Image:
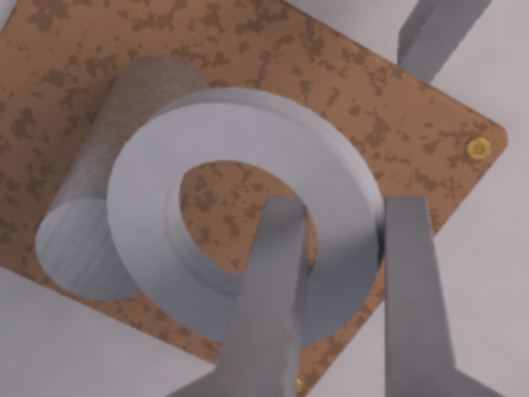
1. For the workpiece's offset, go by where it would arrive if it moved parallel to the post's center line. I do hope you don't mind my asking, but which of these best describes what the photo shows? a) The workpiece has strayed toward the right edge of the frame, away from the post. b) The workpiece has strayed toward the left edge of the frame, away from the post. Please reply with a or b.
a
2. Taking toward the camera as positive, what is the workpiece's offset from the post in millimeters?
20 mm
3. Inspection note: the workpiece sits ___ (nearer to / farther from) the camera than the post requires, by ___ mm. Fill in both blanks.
Nearer to, 20 mm
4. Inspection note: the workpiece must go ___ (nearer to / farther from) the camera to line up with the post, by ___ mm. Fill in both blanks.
Farther from, 20 mm
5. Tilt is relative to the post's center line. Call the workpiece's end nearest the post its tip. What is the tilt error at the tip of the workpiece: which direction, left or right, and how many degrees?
Right, 14°
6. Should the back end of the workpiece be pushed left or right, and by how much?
Right, 14°
